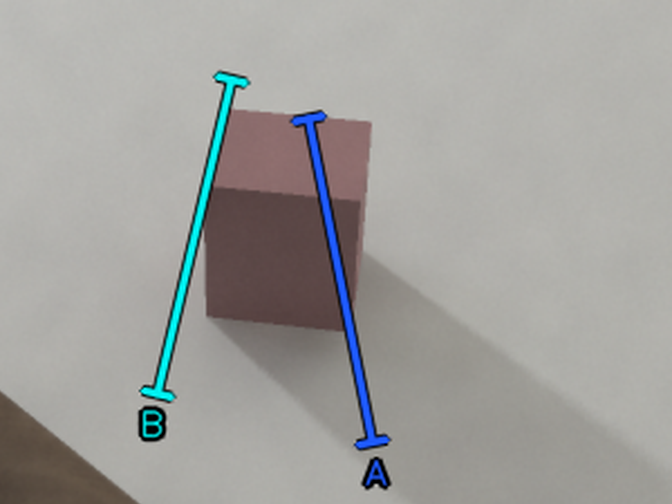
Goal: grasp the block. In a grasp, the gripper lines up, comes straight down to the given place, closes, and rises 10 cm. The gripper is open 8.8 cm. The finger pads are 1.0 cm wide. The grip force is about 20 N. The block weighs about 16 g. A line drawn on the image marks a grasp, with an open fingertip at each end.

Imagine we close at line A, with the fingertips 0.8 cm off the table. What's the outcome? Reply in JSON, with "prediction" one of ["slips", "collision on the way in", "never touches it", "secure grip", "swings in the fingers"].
{"prediction": "secure grip"}
